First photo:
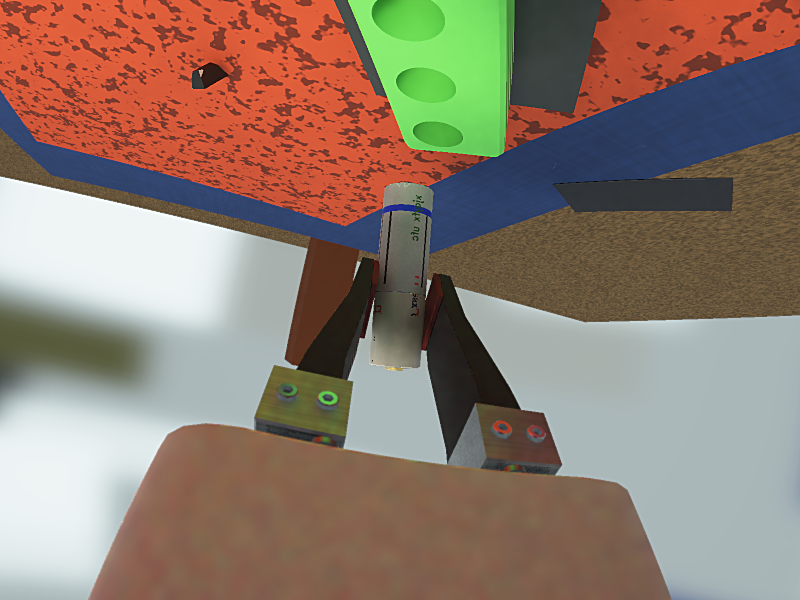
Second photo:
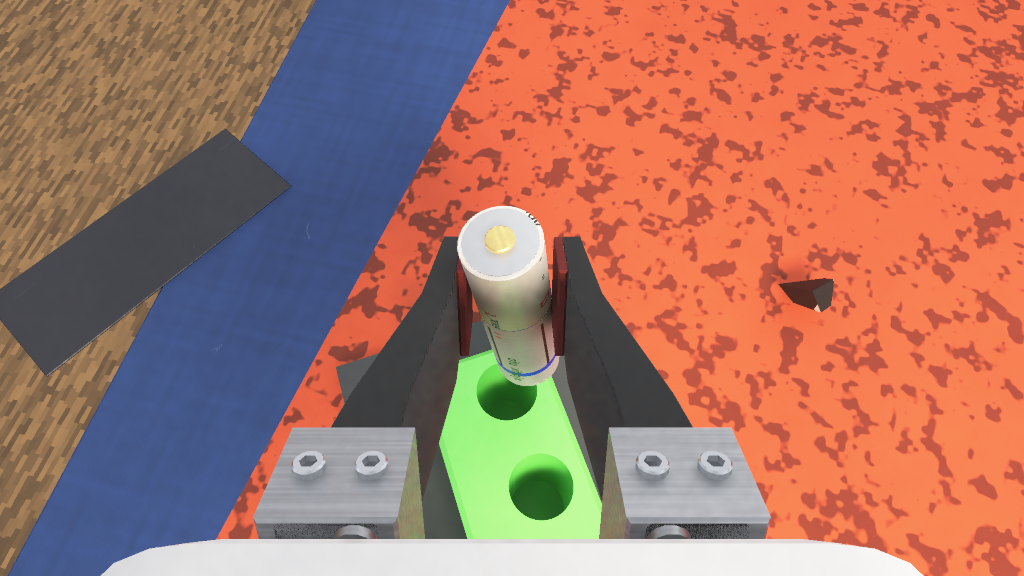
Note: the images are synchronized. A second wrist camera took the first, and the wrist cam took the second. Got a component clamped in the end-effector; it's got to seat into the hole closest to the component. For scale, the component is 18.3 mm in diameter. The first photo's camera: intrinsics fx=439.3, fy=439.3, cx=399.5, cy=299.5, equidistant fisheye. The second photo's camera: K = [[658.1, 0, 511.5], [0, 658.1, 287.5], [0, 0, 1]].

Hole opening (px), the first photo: [437, 134]
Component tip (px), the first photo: [409, 190]
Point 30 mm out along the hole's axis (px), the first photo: [425, 204]
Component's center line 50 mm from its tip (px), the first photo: [397, 324]
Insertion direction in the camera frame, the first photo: [0.18, -0.97, 0.13]
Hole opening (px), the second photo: [506, 390]
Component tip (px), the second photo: [528, 356]
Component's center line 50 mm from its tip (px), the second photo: [508, 275]
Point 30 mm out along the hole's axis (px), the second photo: [505, 358]
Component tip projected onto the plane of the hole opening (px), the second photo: [526, 384]
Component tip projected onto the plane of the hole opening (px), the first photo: [420, 133]

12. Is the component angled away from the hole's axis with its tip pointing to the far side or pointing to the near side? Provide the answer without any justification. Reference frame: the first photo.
Near side

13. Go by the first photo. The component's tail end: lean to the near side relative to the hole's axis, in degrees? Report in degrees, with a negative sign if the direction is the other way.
-2

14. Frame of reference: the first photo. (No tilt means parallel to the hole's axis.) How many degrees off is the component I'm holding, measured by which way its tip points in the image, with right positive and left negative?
-6°

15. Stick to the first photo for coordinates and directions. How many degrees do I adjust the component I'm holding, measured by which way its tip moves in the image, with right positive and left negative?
6°

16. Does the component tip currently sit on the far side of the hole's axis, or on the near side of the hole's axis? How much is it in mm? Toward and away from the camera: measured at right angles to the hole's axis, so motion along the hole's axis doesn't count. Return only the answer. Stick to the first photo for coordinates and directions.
Far side, 1 mm

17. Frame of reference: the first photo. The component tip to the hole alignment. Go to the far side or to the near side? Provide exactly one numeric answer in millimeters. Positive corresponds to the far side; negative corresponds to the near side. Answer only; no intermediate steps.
-1

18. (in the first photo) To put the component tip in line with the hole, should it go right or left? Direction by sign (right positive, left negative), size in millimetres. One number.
7

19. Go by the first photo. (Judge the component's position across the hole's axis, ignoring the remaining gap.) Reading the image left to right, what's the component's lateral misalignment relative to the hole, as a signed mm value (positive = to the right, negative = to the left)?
-7 mm

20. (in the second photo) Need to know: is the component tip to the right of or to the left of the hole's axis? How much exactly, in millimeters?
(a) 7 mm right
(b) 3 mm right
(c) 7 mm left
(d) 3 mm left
a

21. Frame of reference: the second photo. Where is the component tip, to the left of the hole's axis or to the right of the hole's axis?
Right
